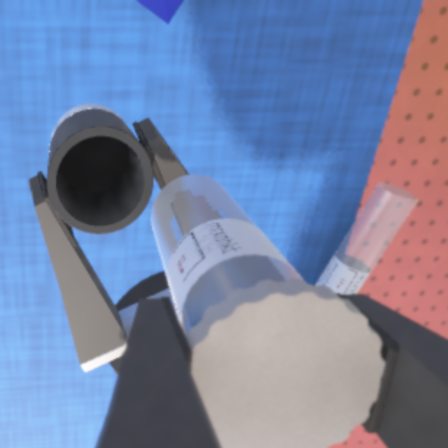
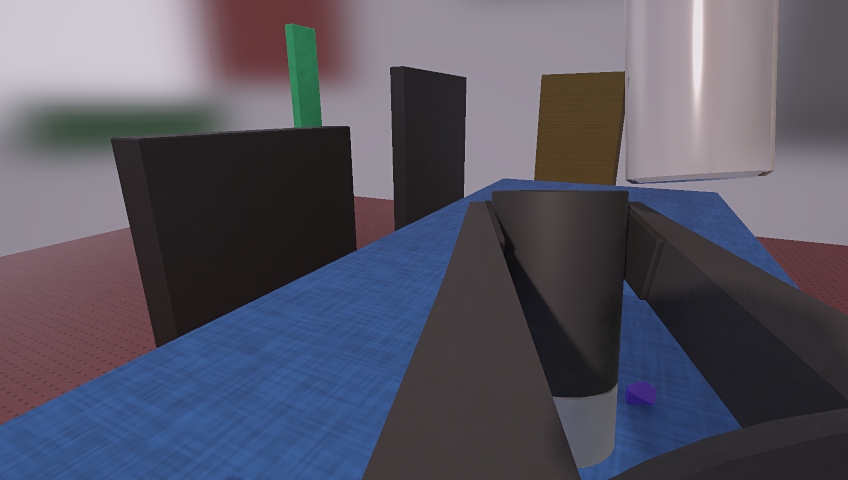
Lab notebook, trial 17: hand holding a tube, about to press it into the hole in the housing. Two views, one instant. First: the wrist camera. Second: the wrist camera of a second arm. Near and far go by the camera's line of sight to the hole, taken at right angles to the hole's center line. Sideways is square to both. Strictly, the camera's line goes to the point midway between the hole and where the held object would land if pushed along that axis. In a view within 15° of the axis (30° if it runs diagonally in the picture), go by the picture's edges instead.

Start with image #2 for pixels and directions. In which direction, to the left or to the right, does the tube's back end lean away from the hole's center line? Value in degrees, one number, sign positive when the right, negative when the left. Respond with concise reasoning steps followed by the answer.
Tip at (693, 180)
30 mm back along its center line: (695, 42)
If it were straight, that would be at (704, 40)
The difference has a component of 9.1 px to the left
At about 5.45 px/mm, that's 9.1 / 5.45 = 1.7 mm
Its back end leans asin(1.7 / 30) = 3° that way, so its tip points to the right
So: -3

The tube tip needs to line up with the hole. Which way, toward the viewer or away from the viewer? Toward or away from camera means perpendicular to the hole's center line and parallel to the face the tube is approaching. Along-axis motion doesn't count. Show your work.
Image #2: tip at (693, 180), hole at (557, 190)
Image #1: tip at (191, 215), hole at (100, 182)
Let g be the gap along the axis, d the offset away from image #2's camera, and s the offset to the right in image #2
s ≈ 31.0 mm
In image #2 it looks 2.2 mm out along the axis: 1.0 g = 2.2
In image #1 it looks 19.3 mm out along the axis: 0.22 g - 0.94 d + 0.25 s = 19.3
Solving: g = 2.2 mm, d = -11.8 mm
So: Away

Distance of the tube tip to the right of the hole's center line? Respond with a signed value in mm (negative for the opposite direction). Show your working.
Tip at (693, 180), hole at (557, 190)
Gap along the axis ≈ 2.3 mm
Pushed straight in, it lands at (693, 190)
Its miss has a component of 134.2 px to the right
Scale that way ≈ 4.32 px/mm
Offset = 134.2 / 4.32 = 31.1 mm
So: 31.1
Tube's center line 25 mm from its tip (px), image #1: (202, 235)
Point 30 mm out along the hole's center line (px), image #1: (106, 204)
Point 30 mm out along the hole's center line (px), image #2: (561, 79)
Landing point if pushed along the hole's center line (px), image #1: (190, 213)
